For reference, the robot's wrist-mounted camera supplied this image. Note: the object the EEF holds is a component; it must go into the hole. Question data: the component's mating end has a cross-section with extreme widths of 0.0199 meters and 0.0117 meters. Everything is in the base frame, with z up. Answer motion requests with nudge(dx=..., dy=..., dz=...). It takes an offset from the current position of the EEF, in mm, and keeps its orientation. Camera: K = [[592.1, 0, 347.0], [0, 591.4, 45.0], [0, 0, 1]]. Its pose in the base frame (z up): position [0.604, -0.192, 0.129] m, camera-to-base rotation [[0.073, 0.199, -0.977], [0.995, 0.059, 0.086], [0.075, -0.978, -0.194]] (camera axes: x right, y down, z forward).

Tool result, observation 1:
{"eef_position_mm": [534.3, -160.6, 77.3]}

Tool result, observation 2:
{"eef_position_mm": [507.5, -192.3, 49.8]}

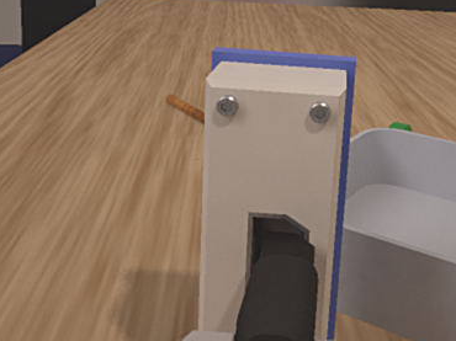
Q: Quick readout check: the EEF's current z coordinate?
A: 49.8 mm

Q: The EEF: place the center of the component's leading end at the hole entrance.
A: nudge(dx=-1.4, dy=-2.9, dz=2.8)

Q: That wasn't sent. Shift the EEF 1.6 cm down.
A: nudge(dx=0.0, dy=0.0, dz=-16.0)
